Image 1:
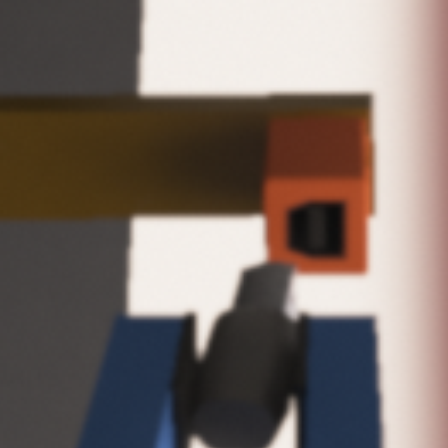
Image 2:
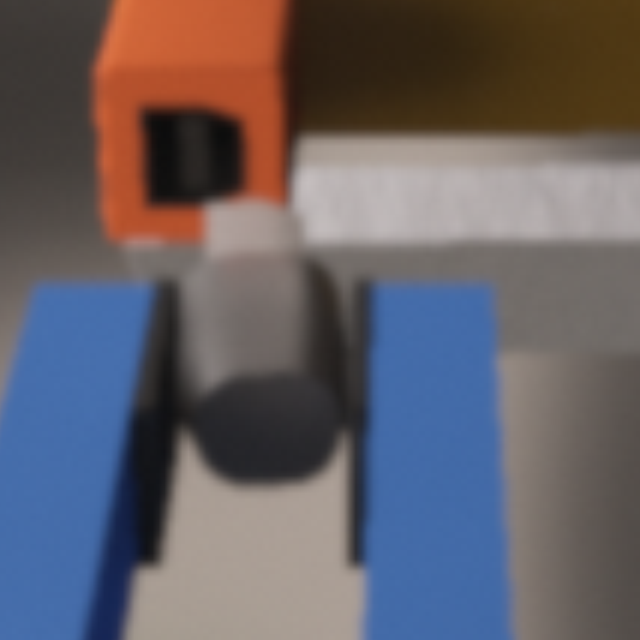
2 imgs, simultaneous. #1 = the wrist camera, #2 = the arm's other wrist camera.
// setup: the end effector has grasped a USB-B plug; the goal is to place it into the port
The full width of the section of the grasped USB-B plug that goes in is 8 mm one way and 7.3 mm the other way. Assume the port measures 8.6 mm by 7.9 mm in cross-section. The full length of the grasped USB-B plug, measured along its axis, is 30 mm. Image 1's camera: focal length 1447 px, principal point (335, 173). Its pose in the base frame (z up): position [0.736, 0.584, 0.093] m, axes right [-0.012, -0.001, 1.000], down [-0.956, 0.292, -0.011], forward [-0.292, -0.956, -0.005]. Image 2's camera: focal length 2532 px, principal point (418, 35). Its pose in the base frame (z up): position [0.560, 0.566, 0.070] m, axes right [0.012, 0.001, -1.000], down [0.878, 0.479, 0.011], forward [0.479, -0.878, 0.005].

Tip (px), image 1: (269, 286)
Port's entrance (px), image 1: (316, 229)
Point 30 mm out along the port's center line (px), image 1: (313, 334)
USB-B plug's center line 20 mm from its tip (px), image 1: (247, 375)
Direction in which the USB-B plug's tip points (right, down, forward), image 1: [0.09, -0.47, 0.88]
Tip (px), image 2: (255, 249)
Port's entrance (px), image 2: (193, 156)
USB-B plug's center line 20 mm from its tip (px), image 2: (263, 361)
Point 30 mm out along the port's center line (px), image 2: (159, 333)
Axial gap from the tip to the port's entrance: 17 mm
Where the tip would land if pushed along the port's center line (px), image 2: (267, 155)
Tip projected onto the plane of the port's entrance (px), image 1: (274, 230)

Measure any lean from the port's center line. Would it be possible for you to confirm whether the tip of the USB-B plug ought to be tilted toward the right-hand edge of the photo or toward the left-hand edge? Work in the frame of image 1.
It ought to be tilted toward the left-hand edge.

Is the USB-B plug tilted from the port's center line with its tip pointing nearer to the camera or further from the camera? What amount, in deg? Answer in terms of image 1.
5 degrees nearer

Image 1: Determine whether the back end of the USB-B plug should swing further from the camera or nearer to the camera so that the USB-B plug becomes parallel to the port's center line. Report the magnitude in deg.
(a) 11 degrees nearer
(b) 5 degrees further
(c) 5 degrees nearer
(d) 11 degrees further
c

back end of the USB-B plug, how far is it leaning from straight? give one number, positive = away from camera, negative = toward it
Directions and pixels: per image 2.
-5°

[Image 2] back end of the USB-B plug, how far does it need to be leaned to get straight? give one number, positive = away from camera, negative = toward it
+5°
